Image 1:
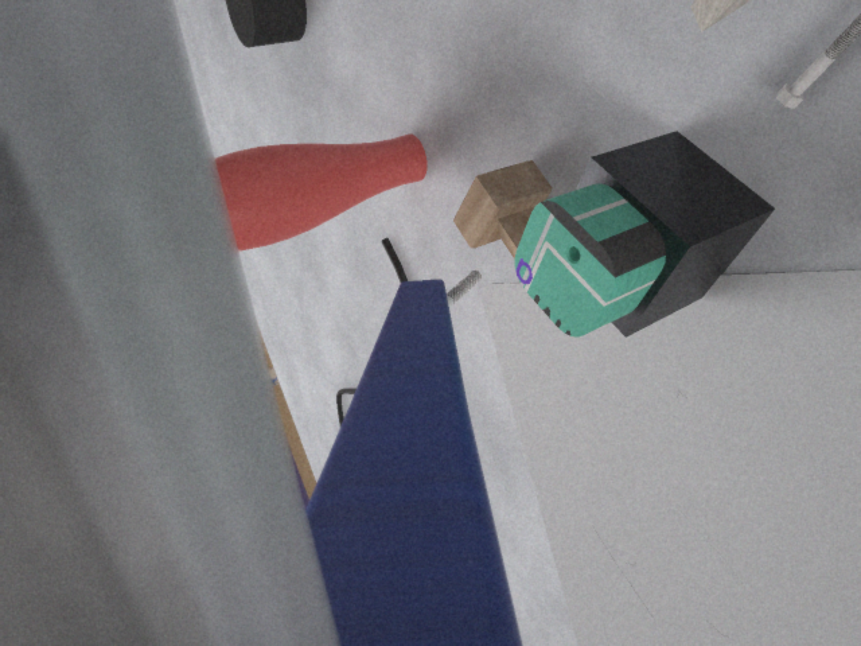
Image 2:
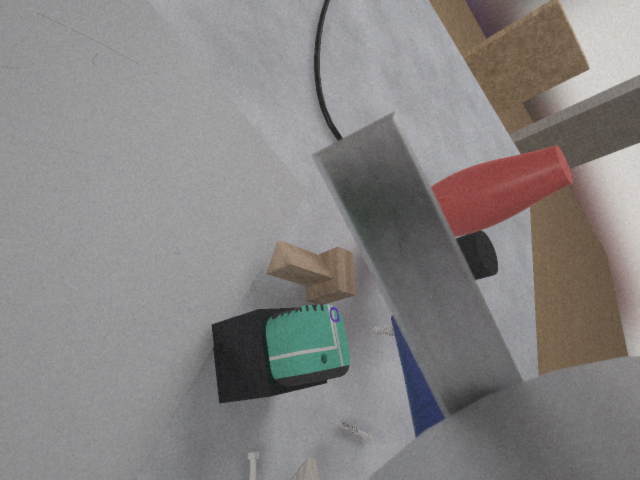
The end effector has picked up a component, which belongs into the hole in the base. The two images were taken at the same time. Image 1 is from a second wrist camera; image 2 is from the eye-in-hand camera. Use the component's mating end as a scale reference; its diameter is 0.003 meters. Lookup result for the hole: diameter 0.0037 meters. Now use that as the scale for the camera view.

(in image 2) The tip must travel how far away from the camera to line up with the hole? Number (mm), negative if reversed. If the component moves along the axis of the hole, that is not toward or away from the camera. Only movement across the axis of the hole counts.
-9.1

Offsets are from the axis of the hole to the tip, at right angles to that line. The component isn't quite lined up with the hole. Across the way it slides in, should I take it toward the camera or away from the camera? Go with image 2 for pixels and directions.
toward

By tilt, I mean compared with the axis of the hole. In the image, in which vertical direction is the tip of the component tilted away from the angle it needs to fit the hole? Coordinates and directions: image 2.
Up

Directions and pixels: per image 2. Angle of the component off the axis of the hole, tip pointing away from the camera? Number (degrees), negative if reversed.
23

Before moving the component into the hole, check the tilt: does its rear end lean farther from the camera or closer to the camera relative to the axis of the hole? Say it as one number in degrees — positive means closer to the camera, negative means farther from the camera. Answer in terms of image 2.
23
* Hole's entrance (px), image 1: (573, 254)
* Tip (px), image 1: (476, 275)
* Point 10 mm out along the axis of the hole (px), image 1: (541, 267)
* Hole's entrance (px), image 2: (324, 358)
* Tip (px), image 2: (375, 330)
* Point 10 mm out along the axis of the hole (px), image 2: (344, 355)
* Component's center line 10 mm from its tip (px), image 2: (390, 331)
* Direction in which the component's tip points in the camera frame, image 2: [-0.44, 0.14, 0.89]
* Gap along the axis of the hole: 20.4 mm
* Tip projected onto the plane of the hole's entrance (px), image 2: (335, 339)
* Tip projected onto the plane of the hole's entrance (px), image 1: (540, 250)

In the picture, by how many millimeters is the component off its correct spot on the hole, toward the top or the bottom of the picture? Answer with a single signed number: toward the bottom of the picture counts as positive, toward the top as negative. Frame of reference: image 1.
-3.7 mm

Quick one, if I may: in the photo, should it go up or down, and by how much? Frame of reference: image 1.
Down, 3.7 mm
